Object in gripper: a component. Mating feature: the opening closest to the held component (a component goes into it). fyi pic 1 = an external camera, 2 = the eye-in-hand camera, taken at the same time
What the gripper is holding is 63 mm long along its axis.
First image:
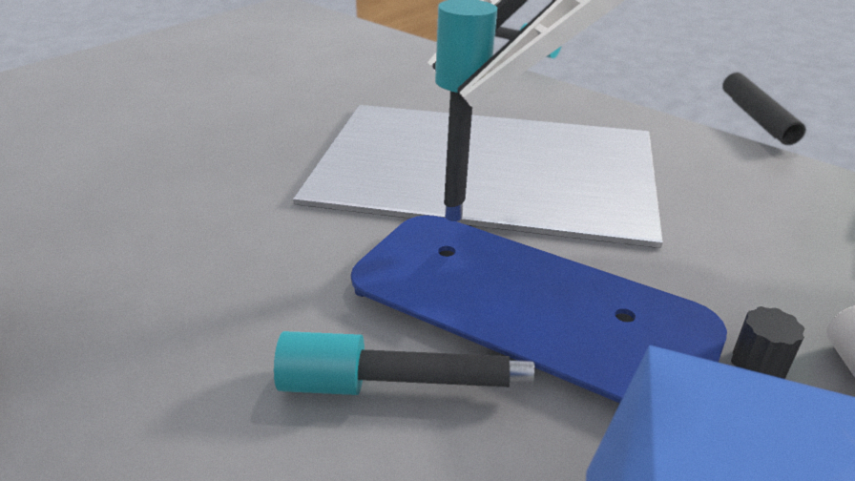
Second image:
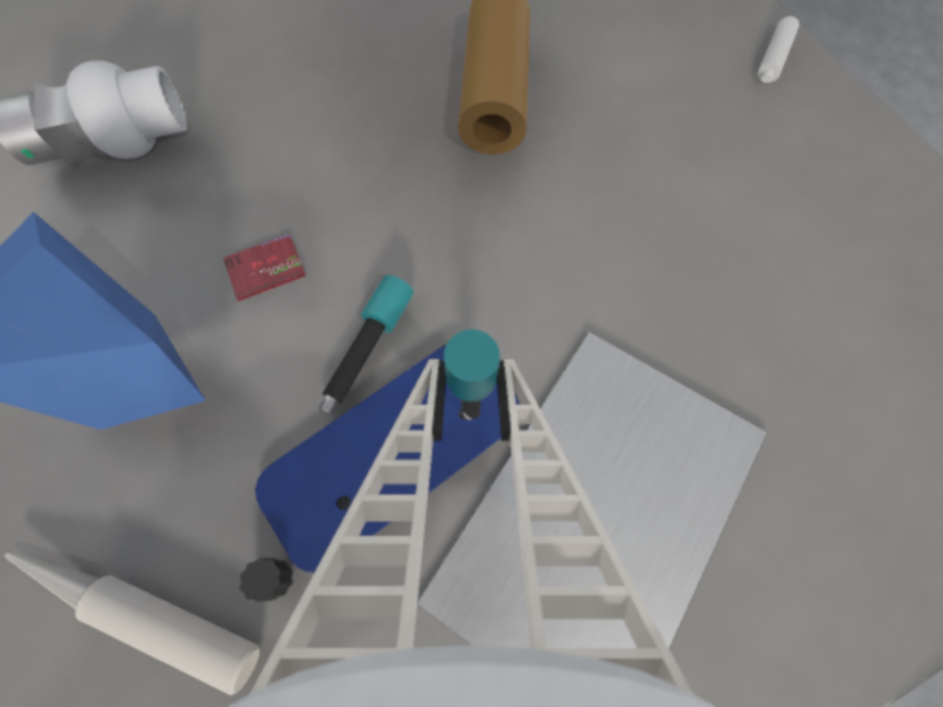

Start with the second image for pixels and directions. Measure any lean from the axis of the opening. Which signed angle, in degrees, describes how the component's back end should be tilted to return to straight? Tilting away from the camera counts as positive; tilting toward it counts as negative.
+2°
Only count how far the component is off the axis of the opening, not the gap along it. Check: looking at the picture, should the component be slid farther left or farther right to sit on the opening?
Farther left
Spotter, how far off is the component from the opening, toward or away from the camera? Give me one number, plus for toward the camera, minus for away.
+3.0 mm
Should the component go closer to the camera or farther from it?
Farther
